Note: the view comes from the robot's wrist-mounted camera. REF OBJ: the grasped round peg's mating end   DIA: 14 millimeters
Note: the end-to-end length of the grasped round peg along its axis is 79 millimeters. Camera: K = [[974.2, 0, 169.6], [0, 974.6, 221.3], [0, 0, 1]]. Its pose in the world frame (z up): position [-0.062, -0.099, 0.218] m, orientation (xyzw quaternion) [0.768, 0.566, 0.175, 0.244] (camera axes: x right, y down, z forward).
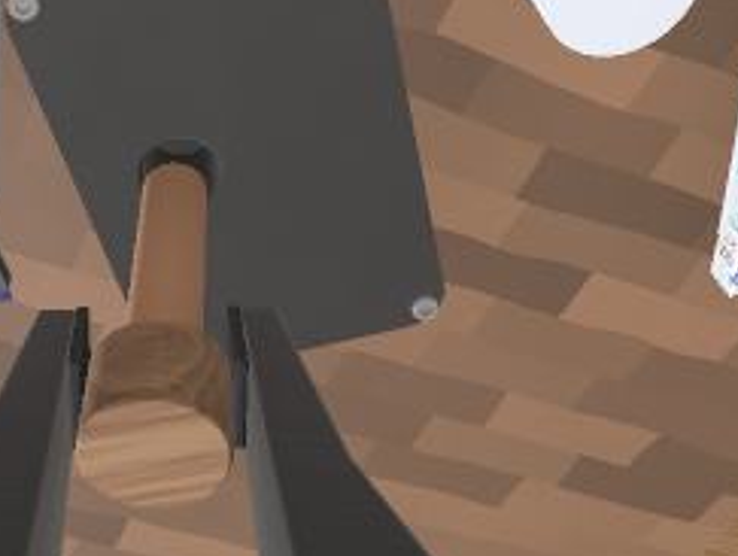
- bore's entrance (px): (181, 174)
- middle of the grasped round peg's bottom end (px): (174, 190)
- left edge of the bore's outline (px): (143, 174)
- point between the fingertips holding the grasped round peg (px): (158, 347)
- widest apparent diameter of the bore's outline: 76 px
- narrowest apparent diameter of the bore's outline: 64 px
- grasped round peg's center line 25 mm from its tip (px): (169, 255)
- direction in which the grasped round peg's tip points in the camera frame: [0.04, -0.54, 0.84]
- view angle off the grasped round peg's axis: 31°
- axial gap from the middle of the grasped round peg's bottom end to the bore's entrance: 4.9 mm
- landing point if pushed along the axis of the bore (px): (174, 178)
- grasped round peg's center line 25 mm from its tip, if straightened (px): (174, 259)
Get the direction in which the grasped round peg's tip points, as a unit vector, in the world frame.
[0.04, 0.02, -1.00]
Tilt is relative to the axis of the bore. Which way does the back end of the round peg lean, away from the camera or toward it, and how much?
Toward the camera, 2 degrees.
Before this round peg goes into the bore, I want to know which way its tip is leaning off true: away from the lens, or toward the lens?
Away from the lens
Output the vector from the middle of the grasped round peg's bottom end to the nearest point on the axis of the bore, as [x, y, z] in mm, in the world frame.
[-0.6, 1.7, 0.0]
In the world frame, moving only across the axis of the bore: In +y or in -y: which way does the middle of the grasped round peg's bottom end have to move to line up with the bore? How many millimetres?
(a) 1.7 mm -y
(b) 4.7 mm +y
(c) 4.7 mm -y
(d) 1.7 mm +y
d
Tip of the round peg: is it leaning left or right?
Right.
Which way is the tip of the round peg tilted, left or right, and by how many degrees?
Right, 2 degrees
